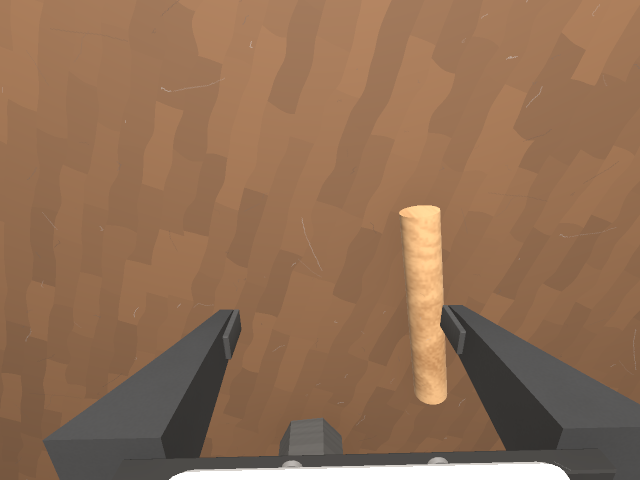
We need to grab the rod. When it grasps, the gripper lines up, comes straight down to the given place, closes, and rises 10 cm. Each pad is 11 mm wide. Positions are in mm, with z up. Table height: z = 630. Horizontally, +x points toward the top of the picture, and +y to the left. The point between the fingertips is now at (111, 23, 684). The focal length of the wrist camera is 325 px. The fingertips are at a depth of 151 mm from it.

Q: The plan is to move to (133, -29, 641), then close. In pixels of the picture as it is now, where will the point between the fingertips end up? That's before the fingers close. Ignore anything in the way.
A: (427, 239)

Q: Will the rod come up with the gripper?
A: Yes

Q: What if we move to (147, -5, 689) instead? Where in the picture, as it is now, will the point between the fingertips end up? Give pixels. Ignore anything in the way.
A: (412, 247)

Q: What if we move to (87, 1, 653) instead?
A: (373, 321)
